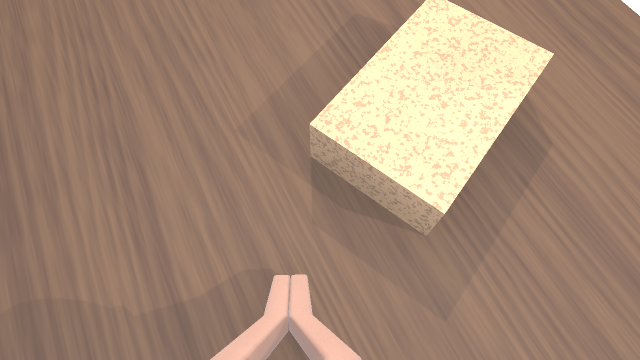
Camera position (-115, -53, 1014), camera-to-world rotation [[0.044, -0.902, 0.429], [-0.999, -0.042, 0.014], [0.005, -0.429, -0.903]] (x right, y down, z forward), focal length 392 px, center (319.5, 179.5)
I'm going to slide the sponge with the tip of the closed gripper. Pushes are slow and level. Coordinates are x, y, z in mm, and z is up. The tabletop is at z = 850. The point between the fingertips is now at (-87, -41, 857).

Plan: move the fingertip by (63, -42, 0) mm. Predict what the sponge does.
It slides along with almost no turn.
